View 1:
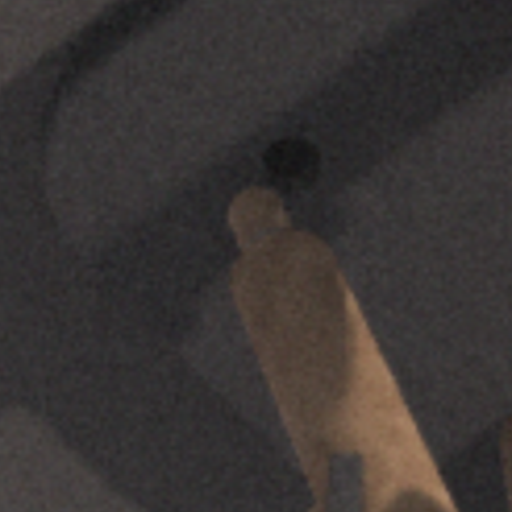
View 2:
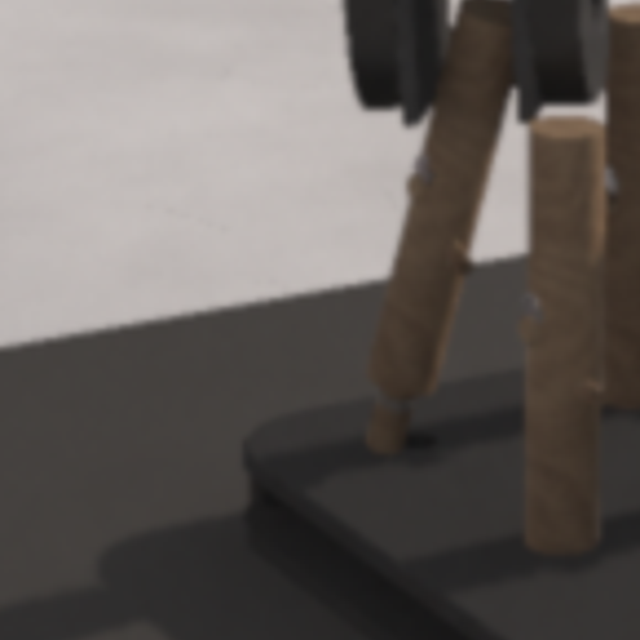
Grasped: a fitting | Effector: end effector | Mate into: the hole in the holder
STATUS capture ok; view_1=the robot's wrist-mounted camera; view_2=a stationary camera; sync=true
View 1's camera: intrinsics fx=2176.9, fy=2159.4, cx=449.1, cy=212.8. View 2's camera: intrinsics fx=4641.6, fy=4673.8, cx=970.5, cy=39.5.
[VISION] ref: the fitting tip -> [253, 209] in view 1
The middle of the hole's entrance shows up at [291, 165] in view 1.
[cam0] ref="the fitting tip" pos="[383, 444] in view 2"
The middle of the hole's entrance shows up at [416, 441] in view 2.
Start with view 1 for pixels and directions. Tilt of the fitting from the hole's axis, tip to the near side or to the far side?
Near side
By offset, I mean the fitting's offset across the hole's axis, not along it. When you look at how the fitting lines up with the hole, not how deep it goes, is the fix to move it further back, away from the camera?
No
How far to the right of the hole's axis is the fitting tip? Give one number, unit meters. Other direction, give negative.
-0.003
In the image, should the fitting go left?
No
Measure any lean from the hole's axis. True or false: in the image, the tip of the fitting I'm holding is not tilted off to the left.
False
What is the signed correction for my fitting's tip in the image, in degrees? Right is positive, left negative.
14.1°
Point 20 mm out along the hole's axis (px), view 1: [295, 315]
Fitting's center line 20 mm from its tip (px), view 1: [332, 387]
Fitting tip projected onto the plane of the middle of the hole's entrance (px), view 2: [383, 450]
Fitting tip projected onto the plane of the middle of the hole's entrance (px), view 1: [253, 205]
